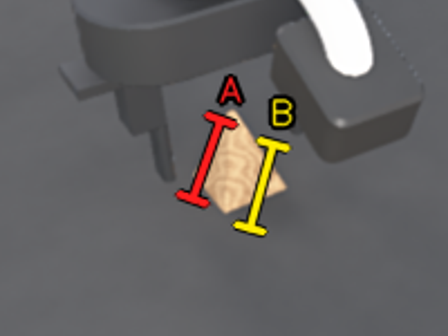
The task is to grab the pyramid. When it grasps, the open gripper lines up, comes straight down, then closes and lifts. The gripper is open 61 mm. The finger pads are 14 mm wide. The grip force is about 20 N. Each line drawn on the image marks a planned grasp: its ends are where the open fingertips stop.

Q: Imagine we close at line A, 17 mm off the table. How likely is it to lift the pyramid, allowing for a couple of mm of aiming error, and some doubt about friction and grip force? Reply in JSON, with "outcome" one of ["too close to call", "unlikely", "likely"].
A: {"outcome": "unlikely"}
